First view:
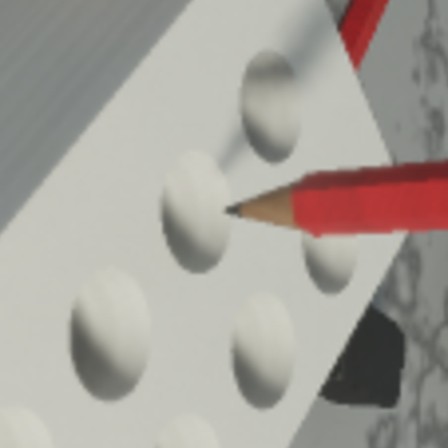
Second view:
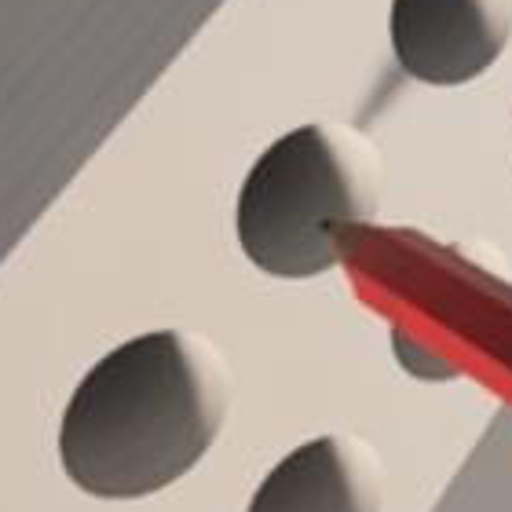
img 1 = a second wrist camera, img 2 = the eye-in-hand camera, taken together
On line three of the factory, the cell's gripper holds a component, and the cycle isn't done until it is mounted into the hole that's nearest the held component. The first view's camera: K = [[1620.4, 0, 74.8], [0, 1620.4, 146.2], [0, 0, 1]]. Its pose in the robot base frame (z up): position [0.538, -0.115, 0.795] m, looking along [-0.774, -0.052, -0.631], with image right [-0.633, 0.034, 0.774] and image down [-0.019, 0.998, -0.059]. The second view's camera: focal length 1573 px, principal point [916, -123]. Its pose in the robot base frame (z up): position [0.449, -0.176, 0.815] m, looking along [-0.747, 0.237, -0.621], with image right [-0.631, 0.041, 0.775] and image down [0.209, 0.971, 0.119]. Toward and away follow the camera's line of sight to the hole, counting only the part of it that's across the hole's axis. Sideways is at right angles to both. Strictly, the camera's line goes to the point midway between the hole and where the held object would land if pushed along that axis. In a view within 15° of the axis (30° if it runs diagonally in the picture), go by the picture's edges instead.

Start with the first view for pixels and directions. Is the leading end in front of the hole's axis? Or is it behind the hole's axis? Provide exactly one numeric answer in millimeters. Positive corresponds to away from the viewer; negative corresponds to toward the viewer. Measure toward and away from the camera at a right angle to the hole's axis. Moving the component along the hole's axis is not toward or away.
-2.1
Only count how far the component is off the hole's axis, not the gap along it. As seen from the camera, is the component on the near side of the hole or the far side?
near
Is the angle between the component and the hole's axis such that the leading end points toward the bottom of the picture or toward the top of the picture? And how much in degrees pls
1 deg down
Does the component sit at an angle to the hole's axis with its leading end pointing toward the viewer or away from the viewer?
Away
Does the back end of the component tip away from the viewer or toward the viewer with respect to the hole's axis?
Toward
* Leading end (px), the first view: [225, 210]
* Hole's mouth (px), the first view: [197, 212]
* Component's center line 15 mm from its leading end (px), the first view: [333, 203]
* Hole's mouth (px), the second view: [312, 200]
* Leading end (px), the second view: [322, 223]
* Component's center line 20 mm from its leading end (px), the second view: [433, 293]
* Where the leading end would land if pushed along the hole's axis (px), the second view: [290, 208]
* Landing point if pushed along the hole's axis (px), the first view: [186, 212]
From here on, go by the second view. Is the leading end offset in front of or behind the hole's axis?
In front
